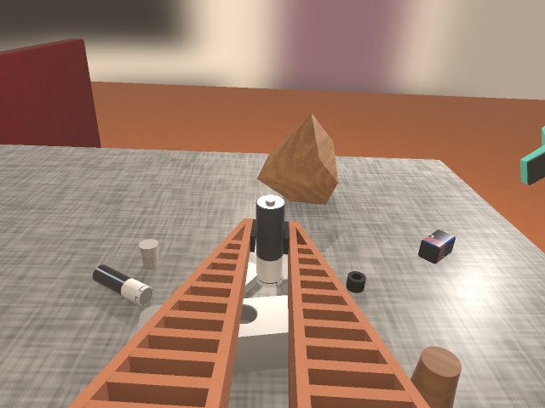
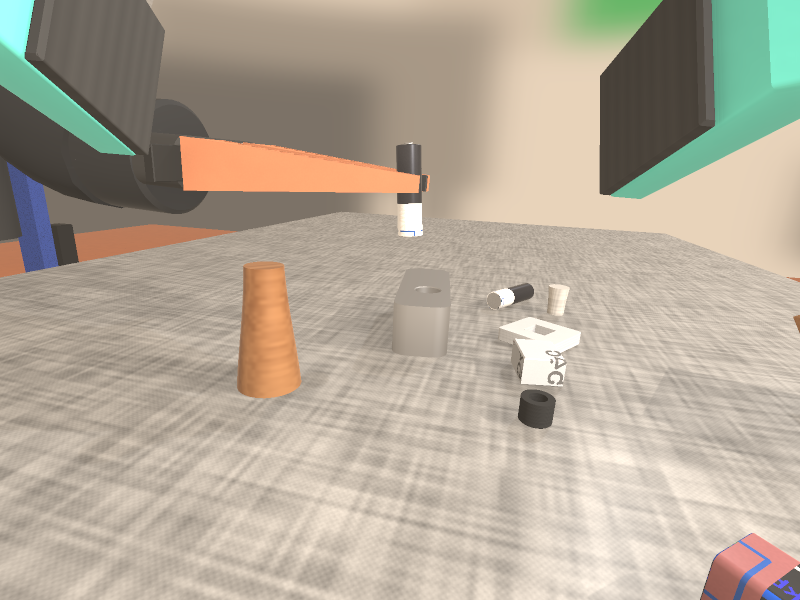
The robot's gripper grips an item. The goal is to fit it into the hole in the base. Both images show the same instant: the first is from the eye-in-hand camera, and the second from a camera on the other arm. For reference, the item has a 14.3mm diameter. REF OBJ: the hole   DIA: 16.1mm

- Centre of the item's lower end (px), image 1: [269, 279]
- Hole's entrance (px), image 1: [243, 313]
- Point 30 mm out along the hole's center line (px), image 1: [244, 274]
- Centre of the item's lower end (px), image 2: [410, 235]
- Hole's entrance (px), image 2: [427, 289]
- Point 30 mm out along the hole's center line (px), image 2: [430, 242]
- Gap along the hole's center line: 35.0 mm
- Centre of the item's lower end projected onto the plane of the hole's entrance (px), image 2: [407, 293]
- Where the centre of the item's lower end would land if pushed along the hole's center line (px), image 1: [267, 326]
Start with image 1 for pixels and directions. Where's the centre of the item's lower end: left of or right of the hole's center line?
Right
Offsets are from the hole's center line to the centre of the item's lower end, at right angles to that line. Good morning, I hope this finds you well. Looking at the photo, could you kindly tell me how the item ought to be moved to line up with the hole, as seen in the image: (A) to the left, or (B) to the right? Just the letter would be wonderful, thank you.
A
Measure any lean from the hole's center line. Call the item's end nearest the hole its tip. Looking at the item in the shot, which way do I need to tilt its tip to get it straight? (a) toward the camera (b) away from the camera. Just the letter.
a
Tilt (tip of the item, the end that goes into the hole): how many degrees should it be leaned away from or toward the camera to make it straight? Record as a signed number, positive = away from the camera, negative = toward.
-4°
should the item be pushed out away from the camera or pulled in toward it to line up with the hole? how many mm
pushed out away from the camera, 10.1 mm
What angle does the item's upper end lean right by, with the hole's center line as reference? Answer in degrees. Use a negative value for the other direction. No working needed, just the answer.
-2
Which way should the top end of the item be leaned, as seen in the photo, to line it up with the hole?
Right
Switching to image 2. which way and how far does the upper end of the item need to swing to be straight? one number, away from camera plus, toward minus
-3°
